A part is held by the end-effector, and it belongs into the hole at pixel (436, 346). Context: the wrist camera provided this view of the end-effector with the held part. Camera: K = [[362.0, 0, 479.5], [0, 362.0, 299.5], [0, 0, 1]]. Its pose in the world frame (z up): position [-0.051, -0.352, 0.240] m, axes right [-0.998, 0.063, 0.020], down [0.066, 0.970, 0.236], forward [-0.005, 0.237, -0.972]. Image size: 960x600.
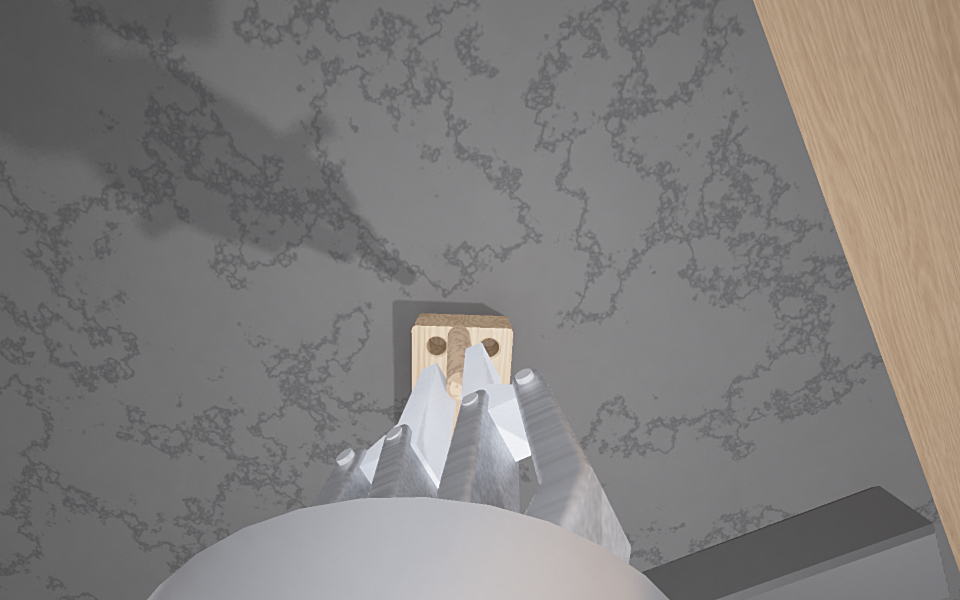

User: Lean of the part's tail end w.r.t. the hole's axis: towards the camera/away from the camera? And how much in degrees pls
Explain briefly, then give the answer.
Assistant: Tip at (458,335)
50 mm back along its center line: (461,373)
If it were straight, that would be at (454,377)
The difference has a component of 4.7 px towards the camera
At about 2.34 px/mm, that's 4.7 / 2.34 = 2.0 mm
Its tail end leans asin(2.0 / 50) = 2° that way, so its tip points away from the camera
Answer: Towards, 2°
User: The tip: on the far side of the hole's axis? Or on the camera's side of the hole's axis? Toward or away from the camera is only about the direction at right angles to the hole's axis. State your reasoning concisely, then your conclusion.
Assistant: Tip at (458,335), hole at (436,346)
Gap along the axis ≈ 31.2 mm
Pushed straight in, it lands at (460,318)
Its miss has a component of 32.2 px towards the camera
Scale that way ≈ 1.53 px/mm
Offset = 32.2 / 1.53 = 21.0 mm
Answer: Camera's side
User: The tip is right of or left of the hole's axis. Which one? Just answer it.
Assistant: Right
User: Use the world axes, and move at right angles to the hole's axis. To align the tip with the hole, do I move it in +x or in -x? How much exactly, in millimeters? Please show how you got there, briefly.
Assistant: Move right ≈ -11.4 mm, along [-0.96, 0.27, 0.00]
Move away from the camera ≈ 21.0 mm, along [0.27, 0.96, 0.00]
x: -11.4 × -0.96 + 21.0 × 0.27 = 16.6 mm
Answer: +x, 16.6 mm
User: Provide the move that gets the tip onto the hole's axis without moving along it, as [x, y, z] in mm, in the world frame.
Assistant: [16.6, 17.2, 0.0]
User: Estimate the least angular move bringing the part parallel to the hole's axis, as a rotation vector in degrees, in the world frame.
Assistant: [-1, 3, 0]
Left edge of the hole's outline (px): (426,344)
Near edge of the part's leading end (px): (460,327)
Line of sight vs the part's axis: 18°
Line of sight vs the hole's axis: 22°
